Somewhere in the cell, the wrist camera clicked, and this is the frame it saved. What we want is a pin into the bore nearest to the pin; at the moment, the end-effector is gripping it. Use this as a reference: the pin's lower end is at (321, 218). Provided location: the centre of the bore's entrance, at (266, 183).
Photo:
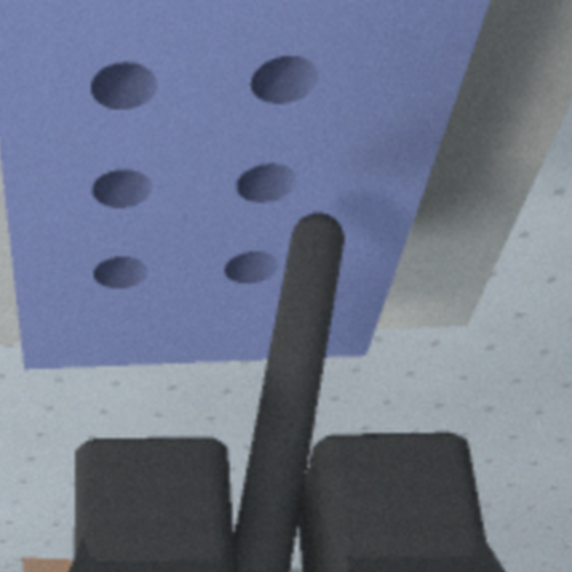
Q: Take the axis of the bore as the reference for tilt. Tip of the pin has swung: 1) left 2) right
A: 2
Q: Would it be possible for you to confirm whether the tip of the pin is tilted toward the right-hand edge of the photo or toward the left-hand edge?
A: It is tilted toward the right-hand edge.
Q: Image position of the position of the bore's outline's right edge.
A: (296, 178)
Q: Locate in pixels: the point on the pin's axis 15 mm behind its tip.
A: (291, 383)
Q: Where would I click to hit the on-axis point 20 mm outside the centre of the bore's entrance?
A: (297, 404)
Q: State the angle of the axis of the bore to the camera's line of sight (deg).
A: 52
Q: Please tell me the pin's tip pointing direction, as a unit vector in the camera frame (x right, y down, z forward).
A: [0.23, -0.85, 0.47]
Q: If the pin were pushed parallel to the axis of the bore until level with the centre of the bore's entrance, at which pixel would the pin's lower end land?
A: (314, 177)
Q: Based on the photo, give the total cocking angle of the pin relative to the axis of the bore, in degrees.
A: 15
